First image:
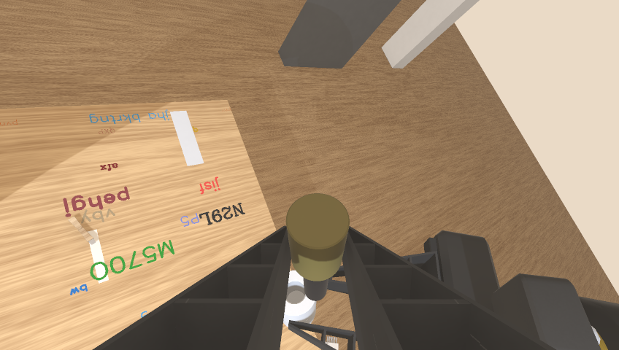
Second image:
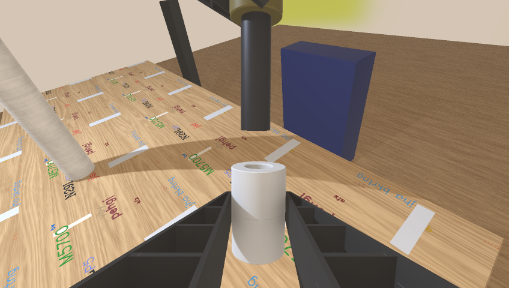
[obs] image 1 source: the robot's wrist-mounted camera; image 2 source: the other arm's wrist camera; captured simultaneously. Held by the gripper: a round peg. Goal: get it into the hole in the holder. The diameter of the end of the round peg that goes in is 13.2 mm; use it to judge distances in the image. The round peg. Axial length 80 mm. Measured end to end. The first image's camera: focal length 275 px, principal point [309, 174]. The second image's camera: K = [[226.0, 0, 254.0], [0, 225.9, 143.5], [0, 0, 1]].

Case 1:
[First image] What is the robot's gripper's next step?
Move the round peg 12.7 mm left and 5.0 mm to the far side. Then guide it straight in.
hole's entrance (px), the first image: [294, 291]
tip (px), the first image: [315, 288]
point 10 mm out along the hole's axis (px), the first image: [293, 286]
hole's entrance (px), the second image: [258, 166]
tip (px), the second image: [255, 130]
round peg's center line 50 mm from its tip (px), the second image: [256, 13]
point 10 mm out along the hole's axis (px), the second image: [258, 146]
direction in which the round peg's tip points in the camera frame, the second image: [-0.01, 1.00, 0.10]
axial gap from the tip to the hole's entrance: 19.0 mm
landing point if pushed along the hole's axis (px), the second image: [255, 171]
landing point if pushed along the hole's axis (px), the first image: [315, 298]
